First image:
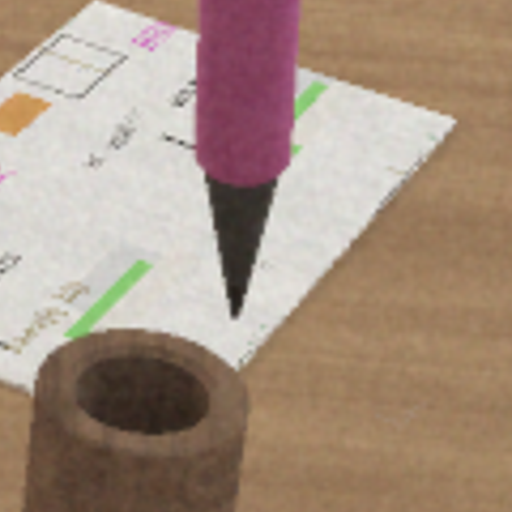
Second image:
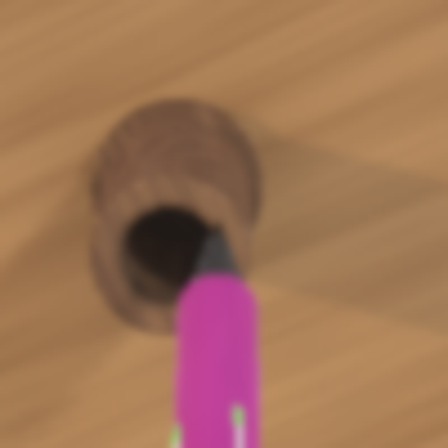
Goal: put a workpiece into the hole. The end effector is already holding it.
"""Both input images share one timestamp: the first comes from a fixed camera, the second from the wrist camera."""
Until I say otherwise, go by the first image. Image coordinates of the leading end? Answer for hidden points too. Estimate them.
[235, 316]

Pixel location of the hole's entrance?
[142, 387]

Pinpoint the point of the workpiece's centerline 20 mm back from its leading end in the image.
[242, 157]

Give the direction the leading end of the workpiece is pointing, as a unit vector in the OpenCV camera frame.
[0.01, 0.82, 0.57]

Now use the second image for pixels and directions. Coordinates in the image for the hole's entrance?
[170, 259]

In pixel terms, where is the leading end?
[218, 224]

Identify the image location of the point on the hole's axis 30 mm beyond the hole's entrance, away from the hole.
[162, 337]

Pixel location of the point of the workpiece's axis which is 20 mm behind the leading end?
[217, 307]

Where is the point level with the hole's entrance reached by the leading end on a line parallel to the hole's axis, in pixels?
[218, 209]

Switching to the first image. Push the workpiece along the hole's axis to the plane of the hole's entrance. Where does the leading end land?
[227, 376]

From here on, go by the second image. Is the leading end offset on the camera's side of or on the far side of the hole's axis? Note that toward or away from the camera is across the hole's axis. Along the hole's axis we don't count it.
Camera's side

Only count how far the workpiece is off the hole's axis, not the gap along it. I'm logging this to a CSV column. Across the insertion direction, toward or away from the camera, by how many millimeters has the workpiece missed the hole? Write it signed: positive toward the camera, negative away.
6.6

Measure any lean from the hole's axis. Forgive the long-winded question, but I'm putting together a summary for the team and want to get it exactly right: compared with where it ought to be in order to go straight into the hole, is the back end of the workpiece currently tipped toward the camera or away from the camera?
Away

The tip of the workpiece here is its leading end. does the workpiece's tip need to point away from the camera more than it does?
yes
